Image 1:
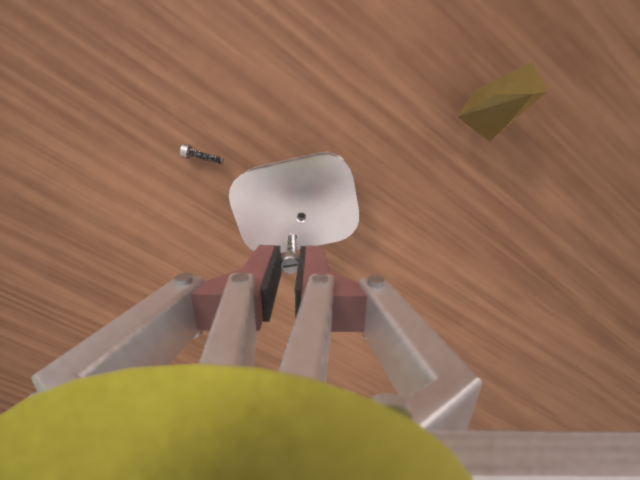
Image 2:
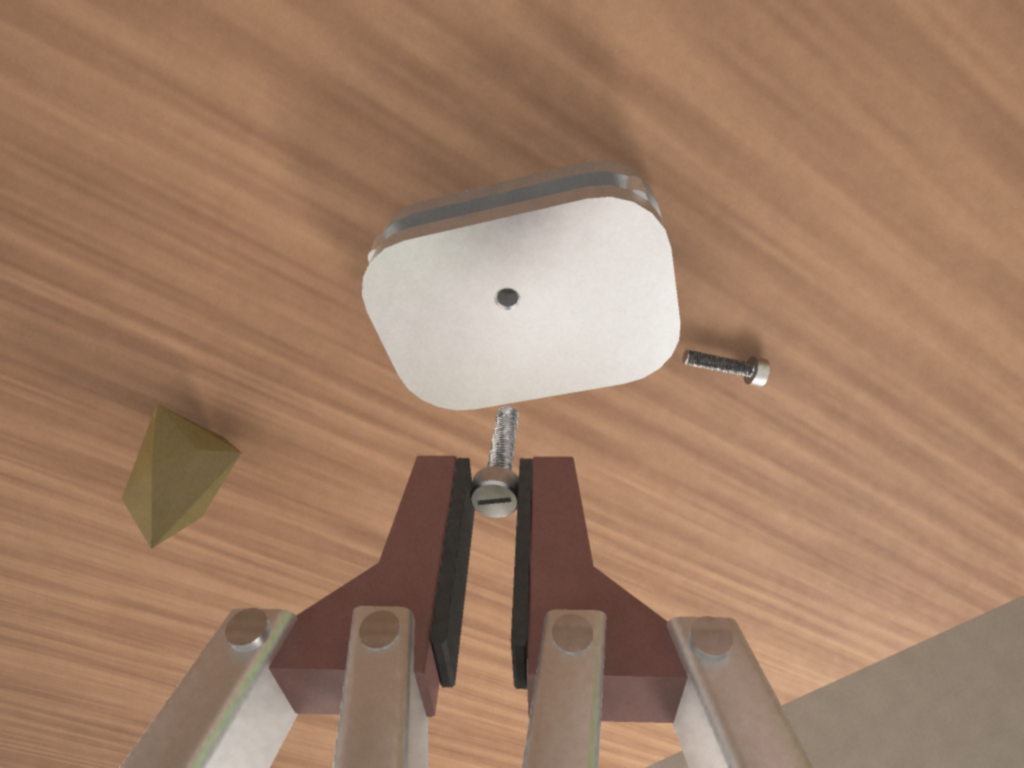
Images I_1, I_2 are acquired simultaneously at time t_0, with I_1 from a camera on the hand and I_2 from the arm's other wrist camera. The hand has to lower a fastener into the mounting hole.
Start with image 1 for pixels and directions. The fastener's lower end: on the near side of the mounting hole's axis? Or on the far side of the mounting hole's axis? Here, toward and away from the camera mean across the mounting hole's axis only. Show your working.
Image 1: tip at [292, 236], mounting hole at [301, 217]
Image 2: tip at [508, 414], mounting hole at [507, 298]
Let g be the gap along the axis, d the offset away from image 1's camera, and s the offset to the right in image 1
s ≈ -2.2 mm
In image 1 it looks 9.0 mm out along the axis: 0.32 g + 0.95 d + 0.02 s = 9.0
In image 2 it looks 20.3 mm out along the axis: 0.54 g - 0.84 d - 0.07 s = 20.3
Solving: g = 34.2 mm, d = -2.0 mm
So: near side

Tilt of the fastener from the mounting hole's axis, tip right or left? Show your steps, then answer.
Tip at [292, 236]
20 mm back along its center line: [290, 263]
If it were straight, that would be at [288, 257]
The difference has a component of 3.5 px right
At about 2.73 px/mm, that's 3.5 / 2.73 = 1.3 mm
Its rear end leans asin(1.3 / 20) = 4° that way, so its tip points left
So: left

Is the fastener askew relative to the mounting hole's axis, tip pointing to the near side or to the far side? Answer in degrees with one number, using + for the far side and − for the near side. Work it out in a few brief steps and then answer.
If it were straight, the fastener would be seen about 23° from end-on
It's seen about 29° from end-on
Its rear end leans 29 - 23 = 6° to the far side, so its tip points to the near side
So: -6
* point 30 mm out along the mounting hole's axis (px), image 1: [297, 238]
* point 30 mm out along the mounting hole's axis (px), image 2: [499, 389]
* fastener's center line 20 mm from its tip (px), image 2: [495, 492]
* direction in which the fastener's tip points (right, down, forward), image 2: [0.08, -0.56, 0.83]
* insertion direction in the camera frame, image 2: [0.03, -0.65, 0.76]
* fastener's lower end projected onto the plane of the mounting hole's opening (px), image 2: [515, 307]
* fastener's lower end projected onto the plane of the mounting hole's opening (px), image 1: [298, 213]

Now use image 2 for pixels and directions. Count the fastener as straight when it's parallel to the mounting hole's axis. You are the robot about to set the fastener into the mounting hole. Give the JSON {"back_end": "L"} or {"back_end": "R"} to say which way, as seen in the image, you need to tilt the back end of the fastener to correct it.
{"back_end": "R"}

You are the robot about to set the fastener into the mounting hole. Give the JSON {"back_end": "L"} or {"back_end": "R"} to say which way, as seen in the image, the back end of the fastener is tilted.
{"back_end": "L"}
